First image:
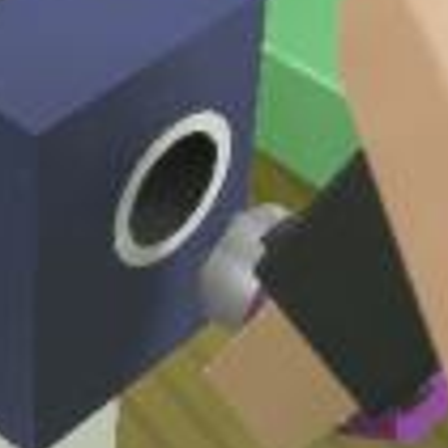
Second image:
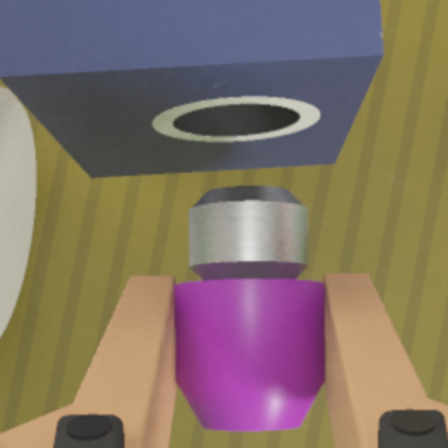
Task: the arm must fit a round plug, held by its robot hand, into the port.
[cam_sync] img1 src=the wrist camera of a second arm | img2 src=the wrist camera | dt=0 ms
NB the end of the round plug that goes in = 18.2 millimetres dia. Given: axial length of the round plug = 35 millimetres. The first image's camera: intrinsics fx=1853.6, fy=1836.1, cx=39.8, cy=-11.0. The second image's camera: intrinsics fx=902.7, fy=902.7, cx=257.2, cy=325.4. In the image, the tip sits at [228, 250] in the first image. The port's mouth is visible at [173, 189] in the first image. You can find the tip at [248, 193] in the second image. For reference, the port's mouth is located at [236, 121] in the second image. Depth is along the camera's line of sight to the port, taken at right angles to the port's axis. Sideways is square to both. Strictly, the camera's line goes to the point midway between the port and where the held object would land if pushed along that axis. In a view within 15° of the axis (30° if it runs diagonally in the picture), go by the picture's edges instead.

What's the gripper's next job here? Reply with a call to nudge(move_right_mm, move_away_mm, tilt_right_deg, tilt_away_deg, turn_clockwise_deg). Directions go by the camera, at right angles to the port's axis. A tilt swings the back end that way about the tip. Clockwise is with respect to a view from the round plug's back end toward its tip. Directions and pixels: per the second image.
nudge(-1.1, -6.0, 3, 0, 0)
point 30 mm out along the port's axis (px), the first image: [345, 298]
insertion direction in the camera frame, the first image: [-0.71, -0.42, 0.57]
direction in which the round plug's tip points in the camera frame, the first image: [-0.68, -0.44, 0.59]
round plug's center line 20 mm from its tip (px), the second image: [249, 324]
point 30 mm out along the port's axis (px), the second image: [248, 326]
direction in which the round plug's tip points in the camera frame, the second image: [-0.01, -1.00, 0.03]
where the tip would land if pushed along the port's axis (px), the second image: [244, 130]
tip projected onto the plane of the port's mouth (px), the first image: [176, 217]

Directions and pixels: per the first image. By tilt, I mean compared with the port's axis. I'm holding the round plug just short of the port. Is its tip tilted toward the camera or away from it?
Away from the camera.

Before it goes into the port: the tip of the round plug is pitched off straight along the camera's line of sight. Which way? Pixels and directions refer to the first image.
Away from the lens

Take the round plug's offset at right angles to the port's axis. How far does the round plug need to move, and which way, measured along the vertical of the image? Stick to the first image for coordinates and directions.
3 mm toward the top

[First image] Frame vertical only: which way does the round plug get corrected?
Toward the top
